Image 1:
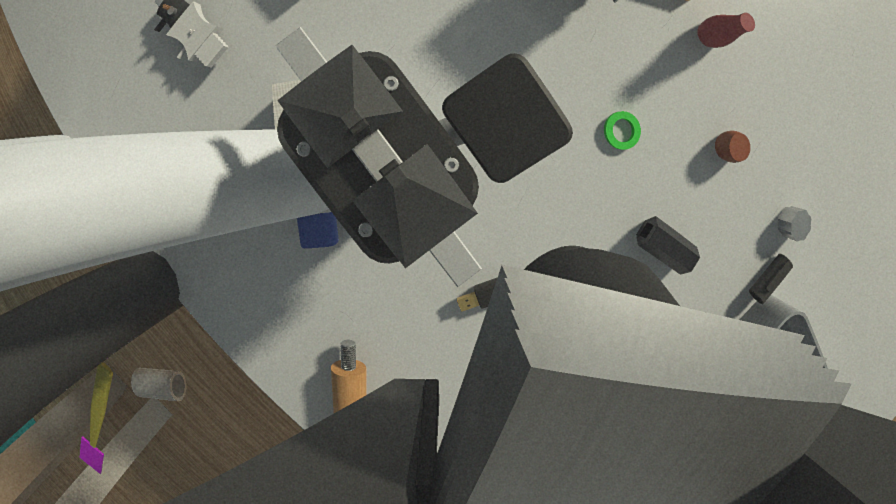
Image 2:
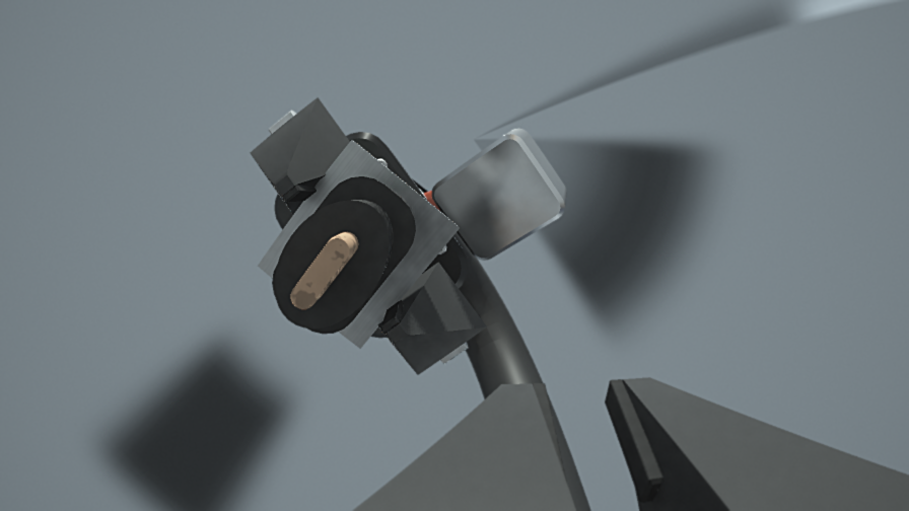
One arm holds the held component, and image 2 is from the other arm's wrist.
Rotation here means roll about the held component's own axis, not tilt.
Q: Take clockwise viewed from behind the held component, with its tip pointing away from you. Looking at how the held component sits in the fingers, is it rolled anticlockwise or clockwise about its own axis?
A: Clockwise
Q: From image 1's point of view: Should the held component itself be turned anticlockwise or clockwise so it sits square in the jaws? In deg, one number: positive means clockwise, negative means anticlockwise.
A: -14
